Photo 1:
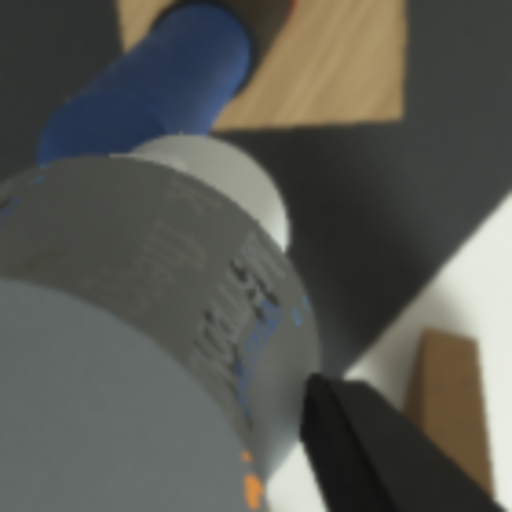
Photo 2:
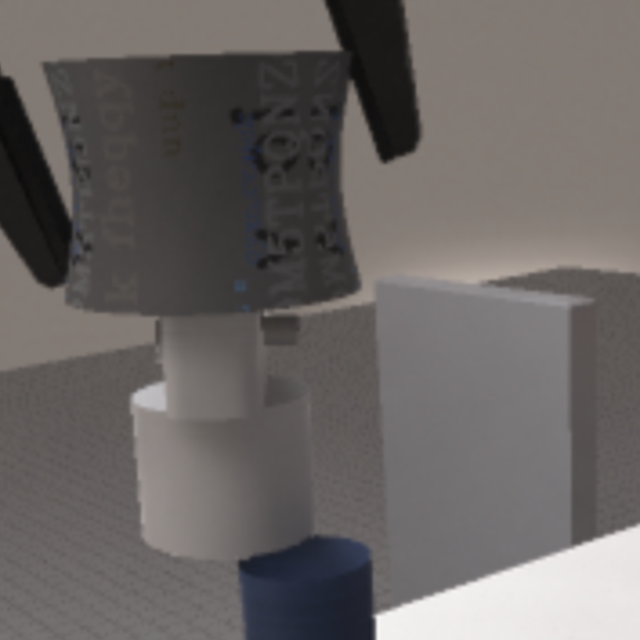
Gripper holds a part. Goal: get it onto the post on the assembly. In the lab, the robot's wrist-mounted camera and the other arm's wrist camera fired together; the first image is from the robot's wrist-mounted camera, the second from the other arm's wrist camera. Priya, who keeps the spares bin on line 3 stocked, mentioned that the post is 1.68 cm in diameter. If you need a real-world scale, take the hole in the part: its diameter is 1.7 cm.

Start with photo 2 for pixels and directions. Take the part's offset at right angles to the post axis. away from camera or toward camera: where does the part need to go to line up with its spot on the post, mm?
toward camera, 8.5 mm
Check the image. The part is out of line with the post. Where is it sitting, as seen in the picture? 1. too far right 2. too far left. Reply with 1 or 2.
2
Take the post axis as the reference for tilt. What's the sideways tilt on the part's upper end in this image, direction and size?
Right, 2°
